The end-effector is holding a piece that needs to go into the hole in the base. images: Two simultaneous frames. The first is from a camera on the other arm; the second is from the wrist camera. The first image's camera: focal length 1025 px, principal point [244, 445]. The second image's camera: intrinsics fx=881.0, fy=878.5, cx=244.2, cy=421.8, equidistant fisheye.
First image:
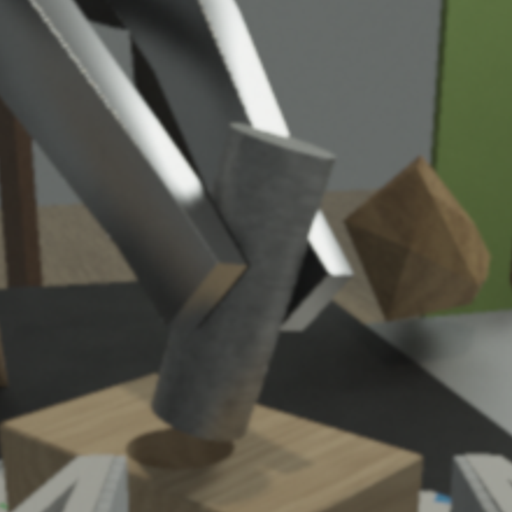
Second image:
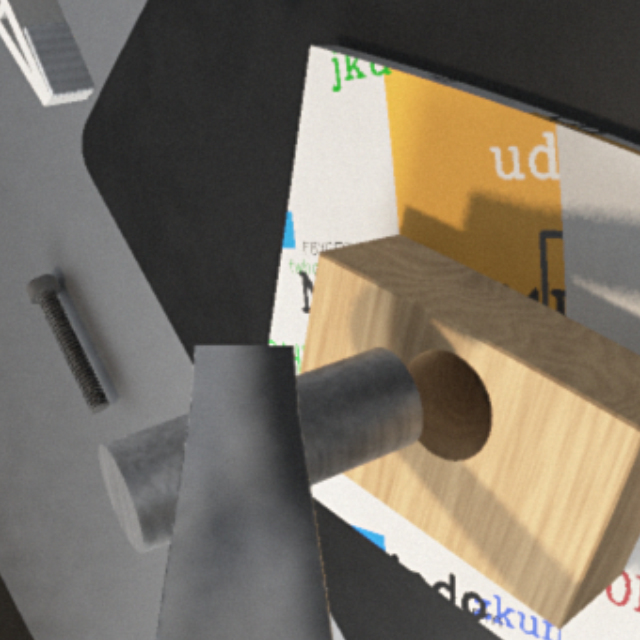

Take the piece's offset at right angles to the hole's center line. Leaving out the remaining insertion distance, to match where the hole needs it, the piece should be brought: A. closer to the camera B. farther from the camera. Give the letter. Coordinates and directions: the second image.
A
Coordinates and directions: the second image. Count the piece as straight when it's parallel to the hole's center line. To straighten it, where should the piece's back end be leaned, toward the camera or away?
It should be leaned toward the camera.
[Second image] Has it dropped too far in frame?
No
